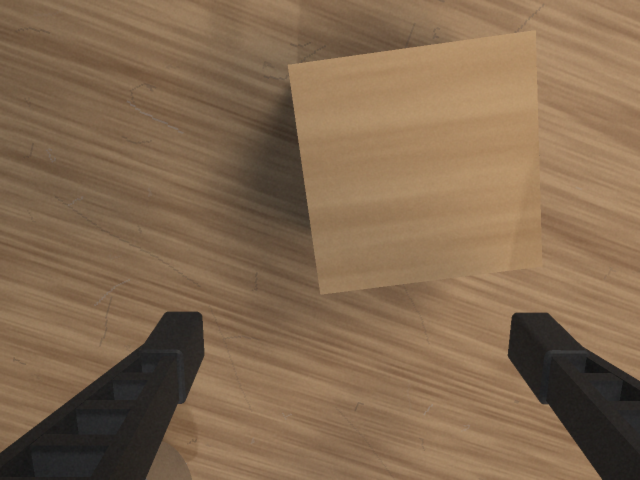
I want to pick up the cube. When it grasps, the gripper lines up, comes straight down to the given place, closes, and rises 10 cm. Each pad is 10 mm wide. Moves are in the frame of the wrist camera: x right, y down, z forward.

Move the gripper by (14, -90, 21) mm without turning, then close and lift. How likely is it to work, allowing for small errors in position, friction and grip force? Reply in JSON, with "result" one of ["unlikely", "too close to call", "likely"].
{"result": "unlikely"}
